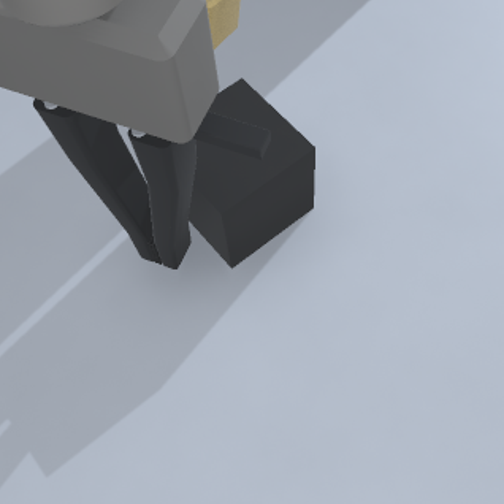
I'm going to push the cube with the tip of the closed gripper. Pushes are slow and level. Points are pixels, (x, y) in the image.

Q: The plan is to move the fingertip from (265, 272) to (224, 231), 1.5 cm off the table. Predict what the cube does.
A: It slides, and turns clockwise by about 30° (seen from above).
